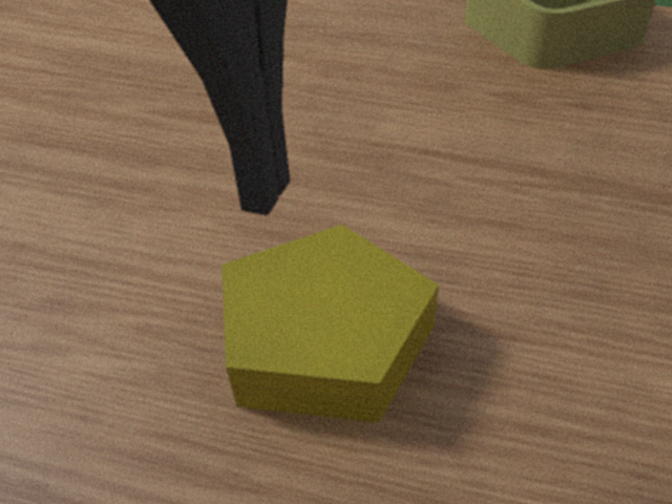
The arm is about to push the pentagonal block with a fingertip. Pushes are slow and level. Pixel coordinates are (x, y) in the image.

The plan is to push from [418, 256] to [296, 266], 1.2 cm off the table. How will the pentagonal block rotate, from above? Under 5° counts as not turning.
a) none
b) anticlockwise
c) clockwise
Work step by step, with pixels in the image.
In the image, it goes mostly left.
The center of mass is at [323, 320].
The push's line passes above the center of mass.
Pushing left, above the center of mass, turns it counterclockwise.
Answer: b
